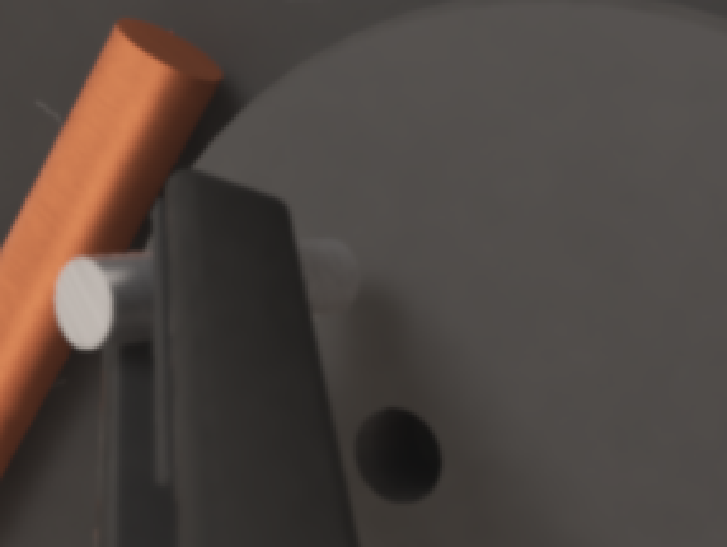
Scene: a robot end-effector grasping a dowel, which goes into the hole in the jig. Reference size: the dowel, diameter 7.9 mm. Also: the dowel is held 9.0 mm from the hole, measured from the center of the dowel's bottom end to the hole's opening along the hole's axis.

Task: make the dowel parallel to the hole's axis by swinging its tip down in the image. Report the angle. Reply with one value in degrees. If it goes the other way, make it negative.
-3
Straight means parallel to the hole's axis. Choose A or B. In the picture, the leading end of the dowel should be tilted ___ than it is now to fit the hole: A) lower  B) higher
B
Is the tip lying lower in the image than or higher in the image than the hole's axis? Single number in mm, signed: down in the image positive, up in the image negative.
-19.7
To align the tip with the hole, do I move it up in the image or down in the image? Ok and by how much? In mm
Down, 19.7 mm
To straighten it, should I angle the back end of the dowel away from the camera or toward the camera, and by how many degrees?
Toward the camera, 11 degrees
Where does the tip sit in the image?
(329, 276)
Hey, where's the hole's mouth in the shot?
(397, 455)
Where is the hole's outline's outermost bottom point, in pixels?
(411, 503)
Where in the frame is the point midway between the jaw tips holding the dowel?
(194, 264)
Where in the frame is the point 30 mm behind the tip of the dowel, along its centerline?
(103, 300)
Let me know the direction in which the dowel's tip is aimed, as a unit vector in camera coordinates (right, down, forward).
[0.75, -0.02, 0.66]
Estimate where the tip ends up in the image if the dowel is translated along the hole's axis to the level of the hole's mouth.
(370, 270)
